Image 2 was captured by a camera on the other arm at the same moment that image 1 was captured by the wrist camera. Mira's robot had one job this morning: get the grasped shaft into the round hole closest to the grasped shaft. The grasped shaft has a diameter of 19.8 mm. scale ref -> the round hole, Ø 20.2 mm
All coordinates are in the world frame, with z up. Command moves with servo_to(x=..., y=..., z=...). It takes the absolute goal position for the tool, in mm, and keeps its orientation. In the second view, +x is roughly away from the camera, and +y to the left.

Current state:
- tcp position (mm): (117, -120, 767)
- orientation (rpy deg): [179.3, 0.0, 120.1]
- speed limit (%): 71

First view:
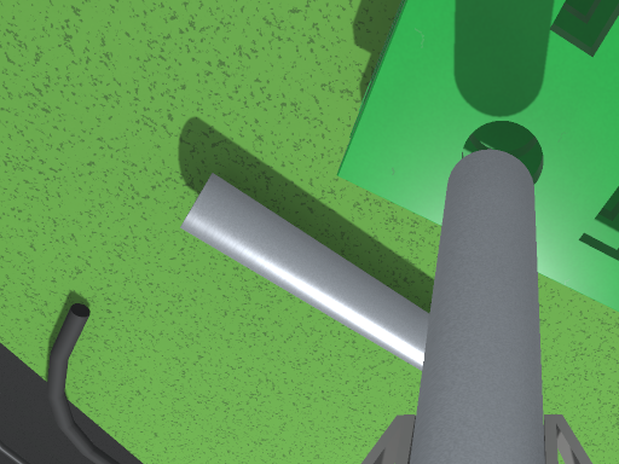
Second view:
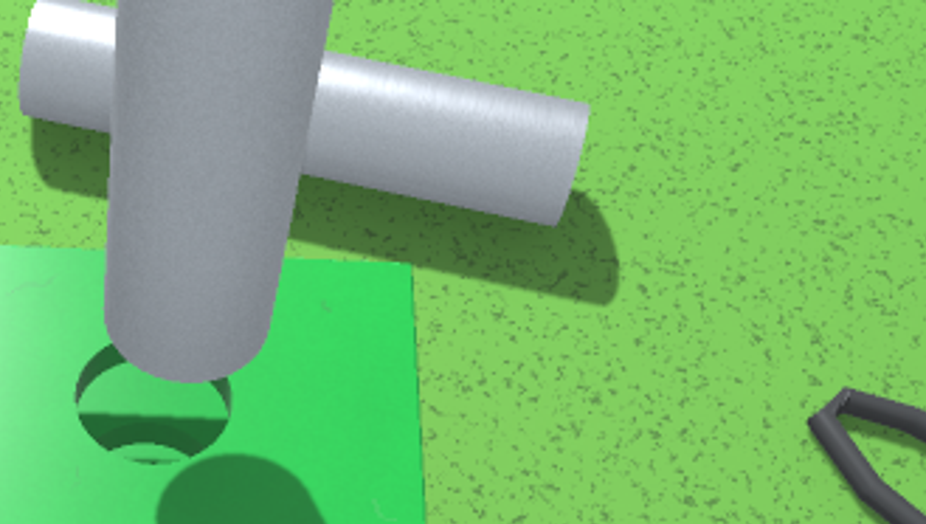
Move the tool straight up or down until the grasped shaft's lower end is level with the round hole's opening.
servo_to(x=117, y=-120, z=749)
